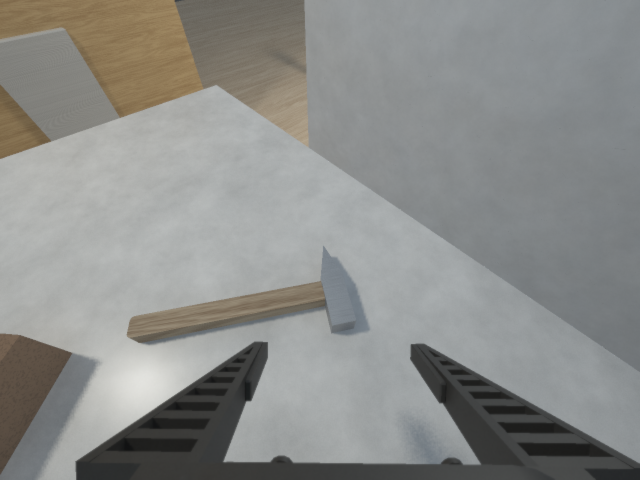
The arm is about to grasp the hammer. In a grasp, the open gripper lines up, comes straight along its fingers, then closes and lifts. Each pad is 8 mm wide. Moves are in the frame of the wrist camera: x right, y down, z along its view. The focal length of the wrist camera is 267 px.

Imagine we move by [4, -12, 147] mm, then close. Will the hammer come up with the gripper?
No.

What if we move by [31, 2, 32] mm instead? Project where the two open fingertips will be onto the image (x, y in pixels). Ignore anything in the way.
[331, 330] and [444, 331]

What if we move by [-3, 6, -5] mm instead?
[259, 366] and [407, 368]

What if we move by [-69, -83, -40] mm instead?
[29, 142] and [238, 144]
